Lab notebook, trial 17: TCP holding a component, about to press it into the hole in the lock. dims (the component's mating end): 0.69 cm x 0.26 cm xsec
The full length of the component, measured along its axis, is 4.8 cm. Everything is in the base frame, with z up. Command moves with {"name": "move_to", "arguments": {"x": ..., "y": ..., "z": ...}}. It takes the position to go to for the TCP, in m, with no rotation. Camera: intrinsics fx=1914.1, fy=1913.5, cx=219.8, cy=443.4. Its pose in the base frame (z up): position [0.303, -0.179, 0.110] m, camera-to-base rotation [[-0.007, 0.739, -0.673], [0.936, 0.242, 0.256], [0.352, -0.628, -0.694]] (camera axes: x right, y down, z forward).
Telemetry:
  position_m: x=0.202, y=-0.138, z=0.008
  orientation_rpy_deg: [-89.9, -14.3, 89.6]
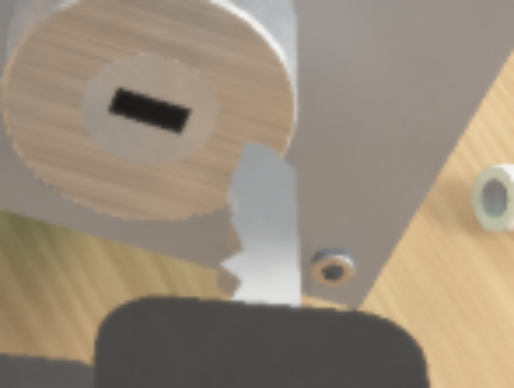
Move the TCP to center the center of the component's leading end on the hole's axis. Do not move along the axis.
{"name": "move_to", "arguments": {"x": 0.202, "y": -0.146, "z": 0.003}}
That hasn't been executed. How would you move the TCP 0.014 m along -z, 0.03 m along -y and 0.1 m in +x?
{"name": "move_to", "arguments": {"x": 0.302, "y": -0.168, "z": -0.006}}
